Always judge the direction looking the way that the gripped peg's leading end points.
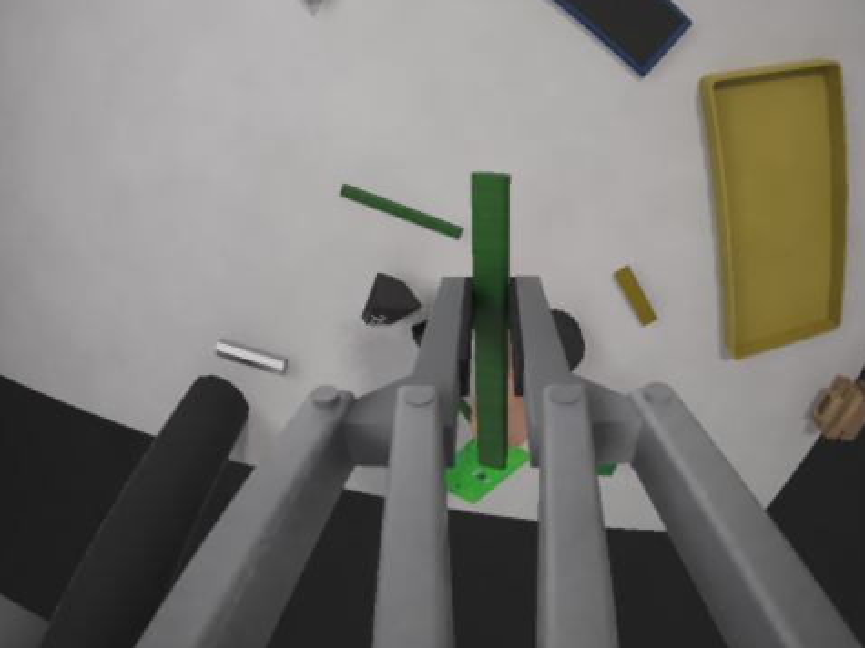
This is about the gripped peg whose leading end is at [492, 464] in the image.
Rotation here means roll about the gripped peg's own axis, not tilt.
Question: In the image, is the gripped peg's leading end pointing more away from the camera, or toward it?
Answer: away
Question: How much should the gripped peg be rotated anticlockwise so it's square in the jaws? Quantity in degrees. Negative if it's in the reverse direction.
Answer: 19.9
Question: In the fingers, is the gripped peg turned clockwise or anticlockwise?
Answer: clockwise
